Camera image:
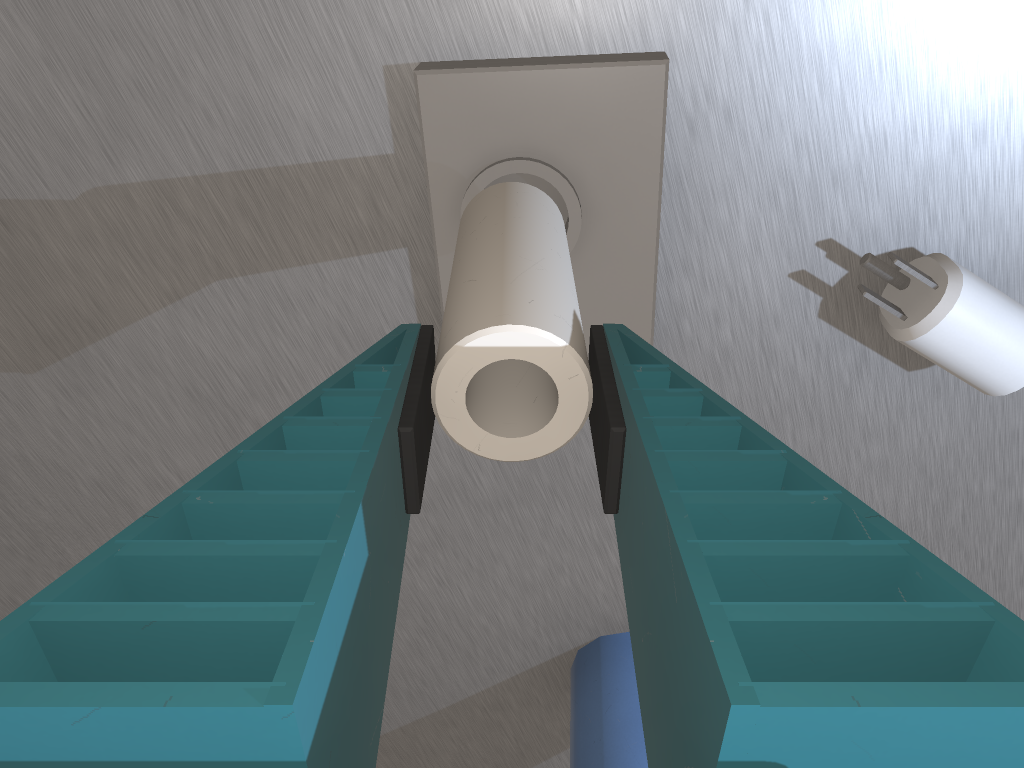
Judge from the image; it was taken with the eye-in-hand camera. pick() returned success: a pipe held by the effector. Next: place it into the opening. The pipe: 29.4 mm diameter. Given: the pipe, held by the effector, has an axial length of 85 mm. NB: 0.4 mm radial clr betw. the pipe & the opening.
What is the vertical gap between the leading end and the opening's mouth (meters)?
0.029 m

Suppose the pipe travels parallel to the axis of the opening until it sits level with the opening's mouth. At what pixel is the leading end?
[518, 198]

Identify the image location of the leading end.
[511, 234]

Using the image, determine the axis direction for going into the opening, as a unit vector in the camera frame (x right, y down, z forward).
[0.07, -0.55, 0.83]

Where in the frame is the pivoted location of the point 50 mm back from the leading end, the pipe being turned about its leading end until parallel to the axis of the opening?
[495, 320]

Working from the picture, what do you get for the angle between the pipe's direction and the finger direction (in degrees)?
0.0 deg

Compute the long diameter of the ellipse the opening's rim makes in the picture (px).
96 px

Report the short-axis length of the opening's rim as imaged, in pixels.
91 px

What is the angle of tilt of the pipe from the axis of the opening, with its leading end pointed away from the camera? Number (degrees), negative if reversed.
2.5

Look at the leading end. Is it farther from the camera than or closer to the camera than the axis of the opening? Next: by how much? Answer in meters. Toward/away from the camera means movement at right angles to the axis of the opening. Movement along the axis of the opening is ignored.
closer, 0.007 m

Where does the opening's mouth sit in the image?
[520, 220]

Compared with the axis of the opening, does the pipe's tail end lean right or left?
right

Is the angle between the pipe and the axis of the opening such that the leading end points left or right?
left
